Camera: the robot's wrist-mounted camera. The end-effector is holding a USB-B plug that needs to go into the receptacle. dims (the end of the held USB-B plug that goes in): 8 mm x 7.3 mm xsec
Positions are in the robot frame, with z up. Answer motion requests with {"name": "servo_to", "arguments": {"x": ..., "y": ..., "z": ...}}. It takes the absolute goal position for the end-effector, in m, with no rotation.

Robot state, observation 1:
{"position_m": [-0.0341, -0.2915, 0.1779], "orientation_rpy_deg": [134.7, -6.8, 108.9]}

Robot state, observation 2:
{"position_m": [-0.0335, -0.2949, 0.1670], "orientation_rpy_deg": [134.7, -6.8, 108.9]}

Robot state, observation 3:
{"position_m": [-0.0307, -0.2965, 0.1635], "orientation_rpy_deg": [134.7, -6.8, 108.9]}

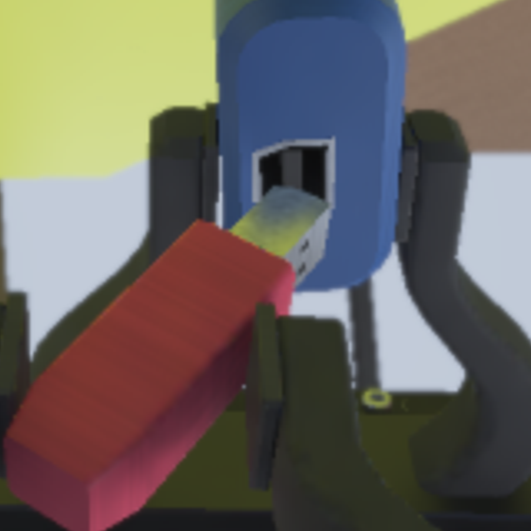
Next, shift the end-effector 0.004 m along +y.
{"name": "servo_to", "arguments": {"x": -0.0307, "y": -0.2925, "z": 0.1635}}
